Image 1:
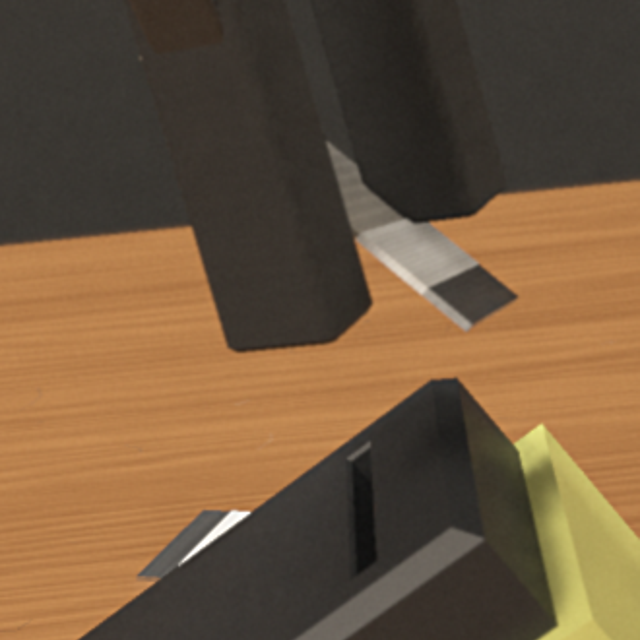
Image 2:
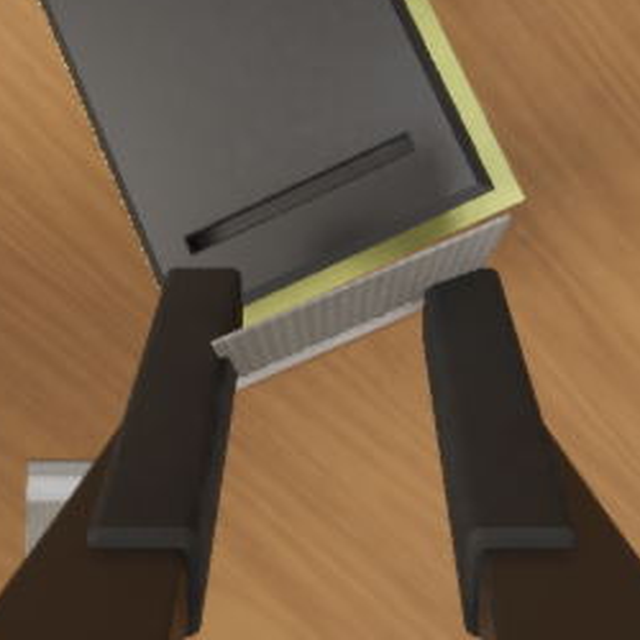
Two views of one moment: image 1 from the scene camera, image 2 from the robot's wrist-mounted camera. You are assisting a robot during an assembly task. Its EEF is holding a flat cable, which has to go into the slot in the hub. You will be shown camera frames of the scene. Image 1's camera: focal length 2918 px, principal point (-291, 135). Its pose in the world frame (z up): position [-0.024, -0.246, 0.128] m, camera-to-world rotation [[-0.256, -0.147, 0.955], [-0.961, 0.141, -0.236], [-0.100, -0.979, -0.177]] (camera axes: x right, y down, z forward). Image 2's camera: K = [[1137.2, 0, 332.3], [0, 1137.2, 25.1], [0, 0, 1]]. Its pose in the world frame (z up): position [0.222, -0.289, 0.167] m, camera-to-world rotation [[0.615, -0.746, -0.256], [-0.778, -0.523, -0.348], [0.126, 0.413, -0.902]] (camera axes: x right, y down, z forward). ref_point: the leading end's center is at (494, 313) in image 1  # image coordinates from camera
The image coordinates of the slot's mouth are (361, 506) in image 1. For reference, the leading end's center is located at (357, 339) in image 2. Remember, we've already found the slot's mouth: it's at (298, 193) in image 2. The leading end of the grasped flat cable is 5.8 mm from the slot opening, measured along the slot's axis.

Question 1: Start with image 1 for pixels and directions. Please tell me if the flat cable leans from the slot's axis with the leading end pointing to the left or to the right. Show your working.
Leading end at (494, 313)
10 mm back along its center line: (389, 226)
If it were straight, that would be at (408, 211)
The difference has a component of 23.3 px to the left
At about 13.48 px/mm, that's 23.3 / 13.48 = 1.7 mm
Its back end leans asin(1.7 / 10) = 10° that way, so its leading end points to the right
=> right
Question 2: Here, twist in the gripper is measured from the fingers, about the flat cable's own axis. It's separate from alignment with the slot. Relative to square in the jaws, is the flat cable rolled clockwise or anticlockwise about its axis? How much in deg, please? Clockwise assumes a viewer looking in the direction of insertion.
23° anticlockwise
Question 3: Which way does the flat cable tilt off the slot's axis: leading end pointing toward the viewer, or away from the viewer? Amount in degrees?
16° toward
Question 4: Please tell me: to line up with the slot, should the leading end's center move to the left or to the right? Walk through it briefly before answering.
Leading end at (494, 313), slot at (361, 506)
Gap along the axis ≈ 5.8 mm
Pushed straight in, it lands at (544, 372)
Its miss has a component of 226.3 px to the right
Scale that way ≈ 13.36 px/mm
Offset = 226.3 / 13.36 = 16.9 mm
=> left
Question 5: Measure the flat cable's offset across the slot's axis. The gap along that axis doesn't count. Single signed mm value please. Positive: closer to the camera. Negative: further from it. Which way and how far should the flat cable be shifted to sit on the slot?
-2.4
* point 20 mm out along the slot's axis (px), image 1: (192, 306)
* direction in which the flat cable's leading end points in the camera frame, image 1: [0.72, 0.64, -0.28]
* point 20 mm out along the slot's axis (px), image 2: (263, 197)
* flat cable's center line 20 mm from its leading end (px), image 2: (361, 303)
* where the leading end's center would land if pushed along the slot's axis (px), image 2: (363, 332)
